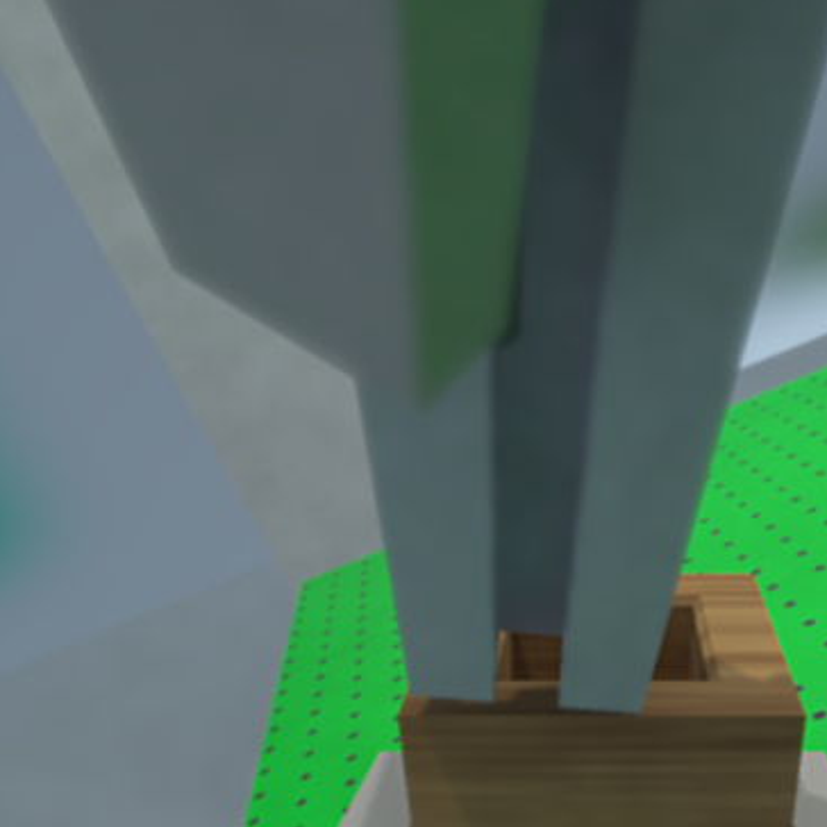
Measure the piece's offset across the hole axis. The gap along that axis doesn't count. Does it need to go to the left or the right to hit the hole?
right
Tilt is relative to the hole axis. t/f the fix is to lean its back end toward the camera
false
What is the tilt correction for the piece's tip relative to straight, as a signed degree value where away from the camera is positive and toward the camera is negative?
-35°
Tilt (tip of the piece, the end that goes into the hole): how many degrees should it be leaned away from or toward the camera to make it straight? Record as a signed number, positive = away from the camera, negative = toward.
-35°
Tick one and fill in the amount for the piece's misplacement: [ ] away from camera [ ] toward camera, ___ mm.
Toward camera, 9 mm
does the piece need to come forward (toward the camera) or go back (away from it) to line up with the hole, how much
back, 9 mm
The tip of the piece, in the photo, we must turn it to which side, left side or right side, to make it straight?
right
